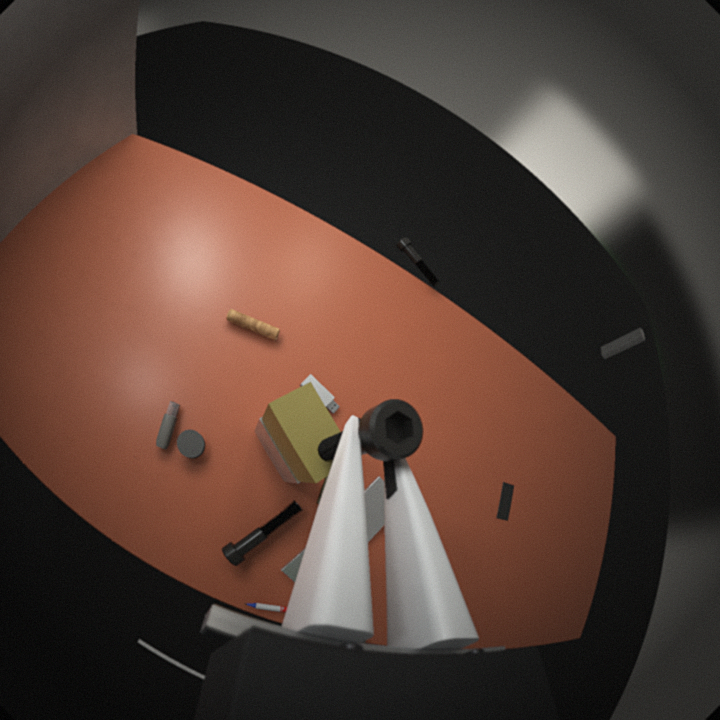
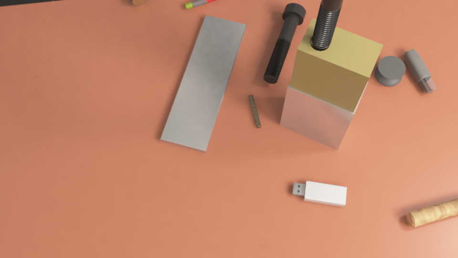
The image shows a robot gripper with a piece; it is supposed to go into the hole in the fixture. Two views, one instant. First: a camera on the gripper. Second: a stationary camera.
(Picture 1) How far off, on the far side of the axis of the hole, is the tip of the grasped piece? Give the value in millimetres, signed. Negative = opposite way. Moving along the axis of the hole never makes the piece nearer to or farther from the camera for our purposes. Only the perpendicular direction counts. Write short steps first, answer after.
Picture 1: tip at (329, 449), hole at (329, 450)
Picture 2: tip at (321, 41), hole at (319, 42)
Let g be the gap along the axis, d the offset away from picture 1's camera, and s the offset downward in picture 1
s ≈ -0.8 mm
In picture 1 it looks 0.2 mm out along the axis: 0.3 g + 0.96 d + 0.01 s = 0.2
In picture 2 it looks 1.1 mm out along the axis: 0.57 g - 0.75 d + 0.34 s = 1.1
Solving: g = 1.9 mm, d = -0.4 mm
=> -0.4
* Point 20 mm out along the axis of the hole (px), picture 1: (338, 447)
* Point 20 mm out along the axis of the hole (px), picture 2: (323, 28)
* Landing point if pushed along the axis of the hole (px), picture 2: (320, 42)
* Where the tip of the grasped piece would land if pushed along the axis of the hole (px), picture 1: (328, 449)
